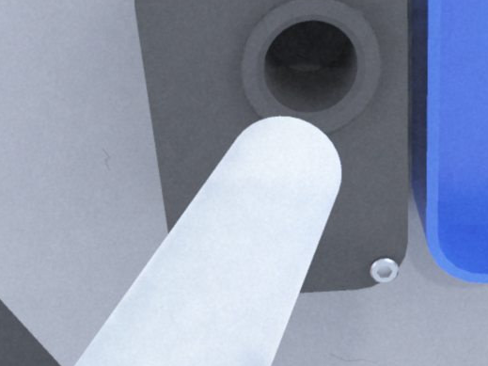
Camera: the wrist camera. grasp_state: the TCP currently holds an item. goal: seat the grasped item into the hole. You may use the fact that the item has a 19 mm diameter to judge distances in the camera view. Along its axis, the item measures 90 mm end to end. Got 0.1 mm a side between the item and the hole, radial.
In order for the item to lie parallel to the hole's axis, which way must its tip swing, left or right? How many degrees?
left, 11°
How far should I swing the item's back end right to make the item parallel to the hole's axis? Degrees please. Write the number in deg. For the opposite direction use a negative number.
11
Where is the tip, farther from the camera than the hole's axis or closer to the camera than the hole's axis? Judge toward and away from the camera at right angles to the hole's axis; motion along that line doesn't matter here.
farther
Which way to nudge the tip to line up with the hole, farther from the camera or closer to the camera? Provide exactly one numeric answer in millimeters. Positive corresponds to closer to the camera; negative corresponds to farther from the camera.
4.1
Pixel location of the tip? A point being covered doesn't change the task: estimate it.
[286, 167]
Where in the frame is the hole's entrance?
[310, 69]
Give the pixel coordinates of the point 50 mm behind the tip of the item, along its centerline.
[204, 318]
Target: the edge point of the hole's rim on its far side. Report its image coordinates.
[311, 114]
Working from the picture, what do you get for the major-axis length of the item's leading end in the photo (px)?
89 px
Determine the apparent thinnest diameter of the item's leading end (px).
82 px
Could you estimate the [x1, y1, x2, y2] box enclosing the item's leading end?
[242, 124, 330, 208]
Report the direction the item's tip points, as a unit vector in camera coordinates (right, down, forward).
[0.31, -0.48, 0.82]
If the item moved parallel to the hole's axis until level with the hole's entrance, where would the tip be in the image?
[286, 90]
